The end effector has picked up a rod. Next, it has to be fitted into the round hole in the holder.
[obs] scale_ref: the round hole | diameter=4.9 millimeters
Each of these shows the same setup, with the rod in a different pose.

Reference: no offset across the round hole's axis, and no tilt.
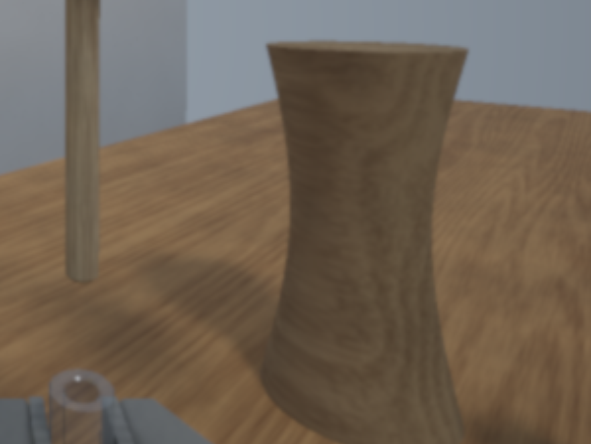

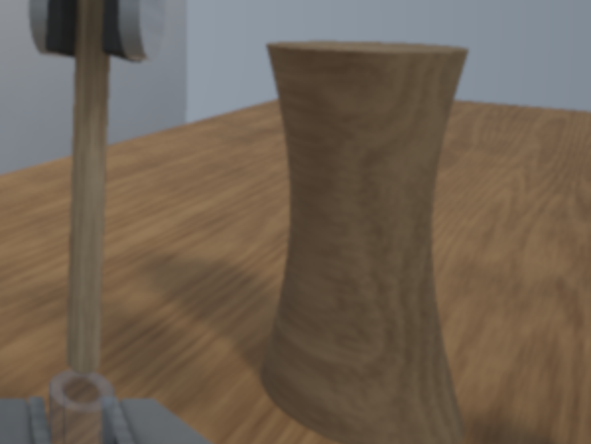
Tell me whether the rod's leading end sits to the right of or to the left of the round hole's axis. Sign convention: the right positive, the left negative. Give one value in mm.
0.1
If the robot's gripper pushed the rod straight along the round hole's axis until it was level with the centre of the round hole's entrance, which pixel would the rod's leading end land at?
(82, 388)
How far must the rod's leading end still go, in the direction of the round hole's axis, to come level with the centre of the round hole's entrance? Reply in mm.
3.2 mm
